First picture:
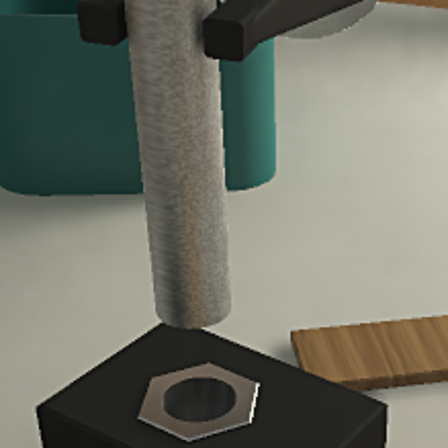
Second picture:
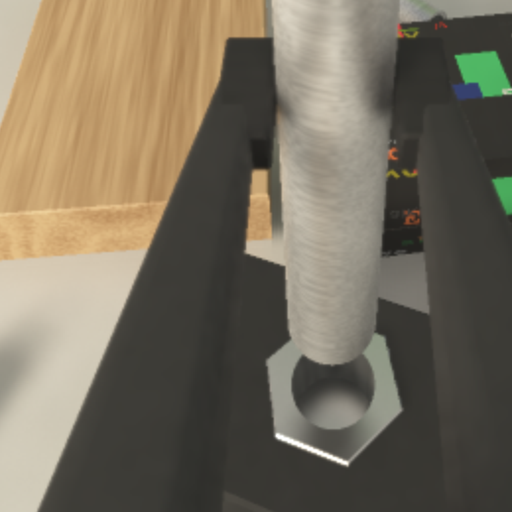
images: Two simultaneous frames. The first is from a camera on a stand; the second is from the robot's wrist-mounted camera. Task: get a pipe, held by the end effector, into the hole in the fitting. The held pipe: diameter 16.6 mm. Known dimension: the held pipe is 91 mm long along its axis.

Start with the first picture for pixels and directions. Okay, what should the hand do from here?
It's lined up and straight, so slide it straight in.
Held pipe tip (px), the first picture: (194, 308)
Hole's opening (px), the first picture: (199, 399)
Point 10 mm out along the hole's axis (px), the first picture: (196, 364)
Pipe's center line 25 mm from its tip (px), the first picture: (186, 207)
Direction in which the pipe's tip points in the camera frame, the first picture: [-0.06, 0.82, 0.56]
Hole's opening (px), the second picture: (333, 382)
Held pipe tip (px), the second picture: (331, 319)
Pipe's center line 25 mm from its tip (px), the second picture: (332, 243)
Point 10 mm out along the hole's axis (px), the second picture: (333, 359)
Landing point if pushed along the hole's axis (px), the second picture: (331, 383)
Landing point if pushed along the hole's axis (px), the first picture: (200, 399)
